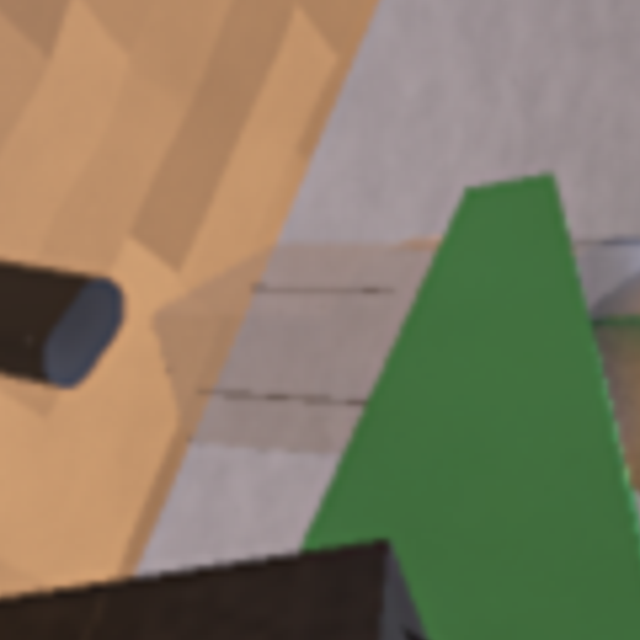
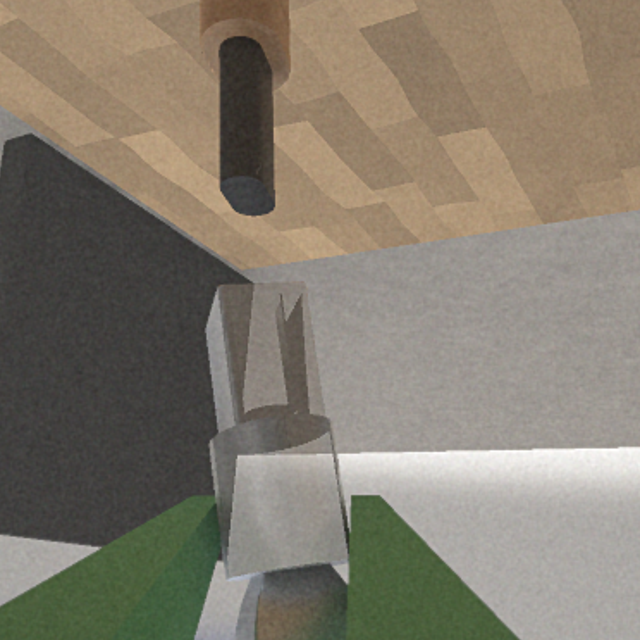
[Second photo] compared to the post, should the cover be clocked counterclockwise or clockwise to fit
counterclockwise
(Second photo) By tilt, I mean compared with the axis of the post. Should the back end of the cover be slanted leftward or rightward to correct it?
It should be slanted leftward.
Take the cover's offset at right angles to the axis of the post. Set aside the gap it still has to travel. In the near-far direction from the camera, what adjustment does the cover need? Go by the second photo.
Move it nearer the camera.
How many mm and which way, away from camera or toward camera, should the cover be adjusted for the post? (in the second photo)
2.1 mm toward the camera.
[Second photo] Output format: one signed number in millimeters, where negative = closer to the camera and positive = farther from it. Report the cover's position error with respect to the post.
2.1
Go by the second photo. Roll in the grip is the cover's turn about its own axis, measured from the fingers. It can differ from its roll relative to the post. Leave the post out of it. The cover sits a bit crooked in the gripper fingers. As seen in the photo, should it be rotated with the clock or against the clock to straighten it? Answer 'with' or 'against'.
against
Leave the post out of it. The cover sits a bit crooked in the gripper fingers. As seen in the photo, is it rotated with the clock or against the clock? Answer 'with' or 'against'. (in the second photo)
with
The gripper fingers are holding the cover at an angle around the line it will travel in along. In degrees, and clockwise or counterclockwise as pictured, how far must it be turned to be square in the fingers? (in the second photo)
16 degrees, counterclockwise
